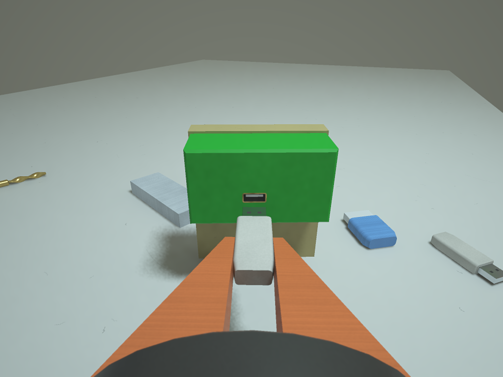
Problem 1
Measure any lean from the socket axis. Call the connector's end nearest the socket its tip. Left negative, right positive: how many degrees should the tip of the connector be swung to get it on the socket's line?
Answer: -3°
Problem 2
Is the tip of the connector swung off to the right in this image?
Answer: Yes.
